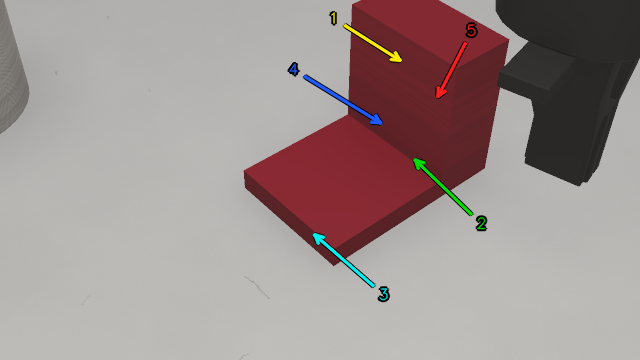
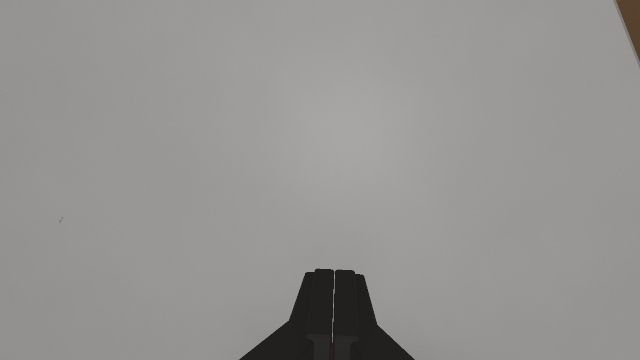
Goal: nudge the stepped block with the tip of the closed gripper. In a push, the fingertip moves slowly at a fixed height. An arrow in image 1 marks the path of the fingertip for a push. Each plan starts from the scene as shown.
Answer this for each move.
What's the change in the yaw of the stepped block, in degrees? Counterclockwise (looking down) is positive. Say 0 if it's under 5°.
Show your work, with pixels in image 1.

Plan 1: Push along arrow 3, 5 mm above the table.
Center of mass: [402, 111]
Path: [373, 285] to [314, 235]
Looking along the push, its line passes 62 mm left of the center of mass.
Pushing on the left turns it clockwise.
Answer: -21

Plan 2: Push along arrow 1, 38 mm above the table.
Center of mass: [402, 111]
Path: [345, 25] to [400, 60]
Looking along the push, its line passes 14 mm left of the center of mass.
Pushing on the left turns it clockwise.
Answer: -7
